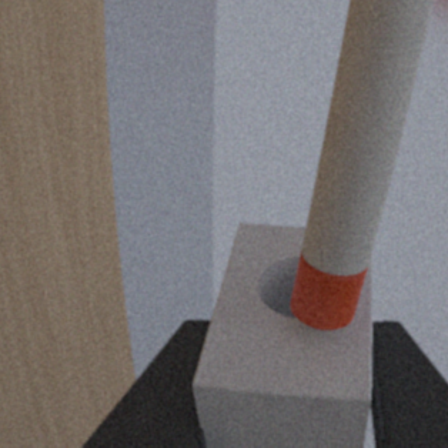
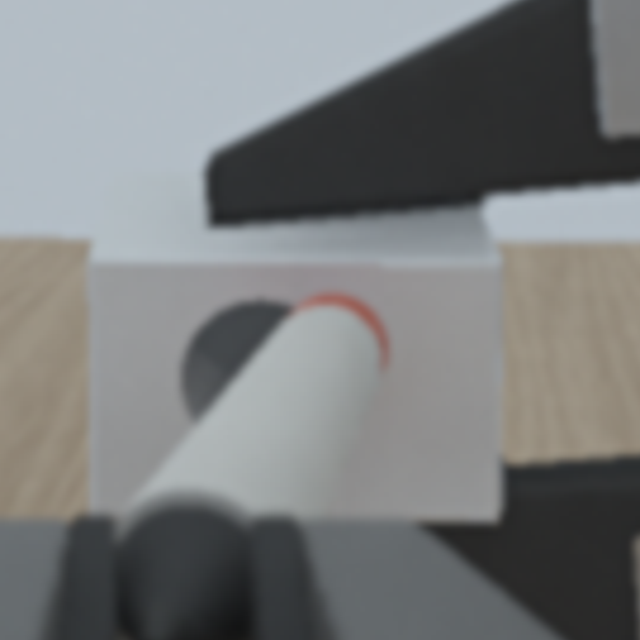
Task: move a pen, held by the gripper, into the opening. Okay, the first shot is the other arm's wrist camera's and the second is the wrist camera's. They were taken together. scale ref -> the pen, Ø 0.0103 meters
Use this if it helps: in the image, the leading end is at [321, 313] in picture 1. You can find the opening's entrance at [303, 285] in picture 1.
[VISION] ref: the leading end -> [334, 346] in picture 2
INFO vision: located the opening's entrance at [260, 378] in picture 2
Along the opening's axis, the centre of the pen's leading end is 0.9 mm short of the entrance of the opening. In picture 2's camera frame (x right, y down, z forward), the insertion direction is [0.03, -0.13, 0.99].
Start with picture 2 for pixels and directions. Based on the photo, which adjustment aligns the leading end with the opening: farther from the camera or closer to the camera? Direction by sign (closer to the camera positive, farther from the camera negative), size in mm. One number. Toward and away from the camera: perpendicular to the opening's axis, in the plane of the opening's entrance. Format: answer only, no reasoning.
-2.8

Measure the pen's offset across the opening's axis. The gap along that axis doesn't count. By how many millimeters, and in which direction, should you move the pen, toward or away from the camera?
2.8 mm away from the camera

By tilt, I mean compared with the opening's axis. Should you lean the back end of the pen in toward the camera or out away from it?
away

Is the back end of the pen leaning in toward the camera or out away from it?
toward

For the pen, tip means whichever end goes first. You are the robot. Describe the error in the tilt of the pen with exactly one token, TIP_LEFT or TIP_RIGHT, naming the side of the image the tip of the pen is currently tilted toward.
TIP_RIGHT

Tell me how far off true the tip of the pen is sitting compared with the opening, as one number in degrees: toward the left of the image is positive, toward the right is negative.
-5.7°

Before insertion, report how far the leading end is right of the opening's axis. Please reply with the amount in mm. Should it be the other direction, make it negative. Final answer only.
7.3

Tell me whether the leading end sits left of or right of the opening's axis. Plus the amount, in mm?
Right, 7.3 mm

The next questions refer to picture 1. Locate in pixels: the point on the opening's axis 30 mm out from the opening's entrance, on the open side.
[306, 130]

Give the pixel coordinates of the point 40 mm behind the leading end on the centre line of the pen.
[376, 74]

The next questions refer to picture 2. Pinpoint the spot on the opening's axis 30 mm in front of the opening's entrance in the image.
[263, 480]

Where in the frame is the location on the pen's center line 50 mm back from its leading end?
[284, 429]

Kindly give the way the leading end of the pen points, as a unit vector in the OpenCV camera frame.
[0.14, 0.02, 0.99]

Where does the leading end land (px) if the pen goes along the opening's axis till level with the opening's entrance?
[334, 344]

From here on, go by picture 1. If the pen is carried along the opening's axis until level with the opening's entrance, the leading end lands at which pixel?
[321, 316]

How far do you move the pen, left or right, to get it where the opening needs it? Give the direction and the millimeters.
3.0 mm left

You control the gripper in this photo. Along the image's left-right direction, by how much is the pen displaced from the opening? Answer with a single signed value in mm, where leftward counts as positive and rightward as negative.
-3.0 mm

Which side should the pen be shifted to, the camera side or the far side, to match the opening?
The far side, 7.2 mm.

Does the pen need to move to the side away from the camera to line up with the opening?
Yes
